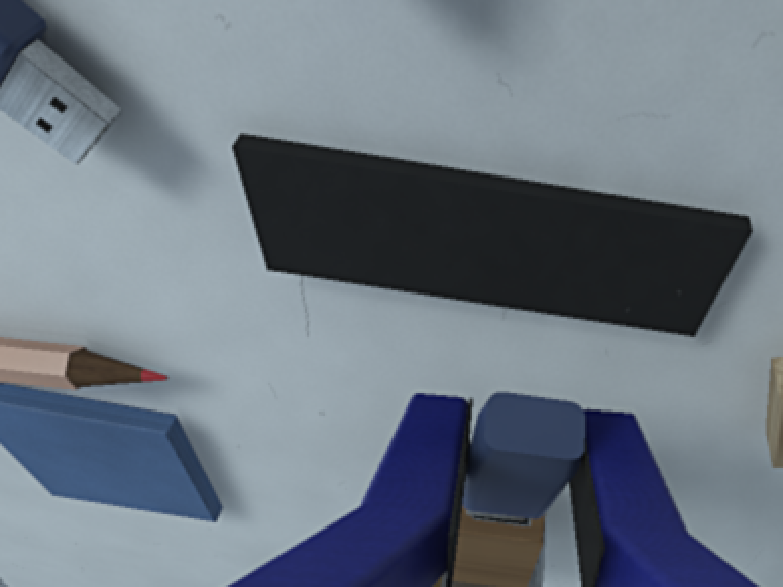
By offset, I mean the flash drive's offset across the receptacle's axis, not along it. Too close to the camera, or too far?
Too close.

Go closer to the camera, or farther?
Farther.

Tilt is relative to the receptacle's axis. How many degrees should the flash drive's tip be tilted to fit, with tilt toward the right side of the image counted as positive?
5°

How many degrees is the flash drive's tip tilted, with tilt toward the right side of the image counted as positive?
-5°

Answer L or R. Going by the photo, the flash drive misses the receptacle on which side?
L

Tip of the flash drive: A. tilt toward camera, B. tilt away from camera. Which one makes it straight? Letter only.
A
